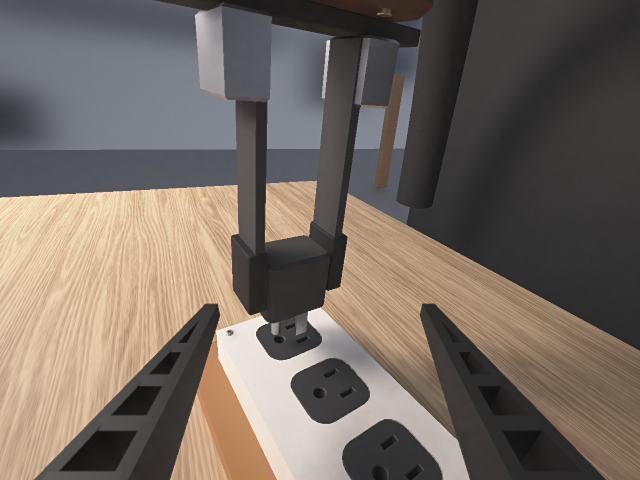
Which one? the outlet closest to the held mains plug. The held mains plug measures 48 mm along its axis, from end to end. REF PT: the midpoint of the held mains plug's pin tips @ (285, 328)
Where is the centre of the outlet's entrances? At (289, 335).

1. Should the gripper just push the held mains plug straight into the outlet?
Not yet. Swing the held mains plug's rear end 2° away from the viewer, pivoting on its tip. Shift the held mains plug 2 mm to the right and 3 mm away from the viewer. Then push it straight in.
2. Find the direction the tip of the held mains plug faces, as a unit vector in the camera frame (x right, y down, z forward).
[-0.10, 0.89, 0.45]
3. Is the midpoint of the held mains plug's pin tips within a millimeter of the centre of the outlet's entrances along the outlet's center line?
No
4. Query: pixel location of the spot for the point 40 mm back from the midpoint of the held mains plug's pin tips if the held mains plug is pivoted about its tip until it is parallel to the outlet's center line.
(288, 262)
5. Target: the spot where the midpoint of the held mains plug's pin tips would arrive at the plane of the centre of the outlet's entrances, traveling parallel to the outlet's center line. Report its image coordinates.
(285, 339)
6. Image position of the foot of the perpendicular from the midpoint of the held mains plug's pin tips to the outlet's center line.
(289, 324)
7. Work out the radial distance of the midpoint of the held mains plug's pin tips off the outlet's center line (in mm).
4 mm
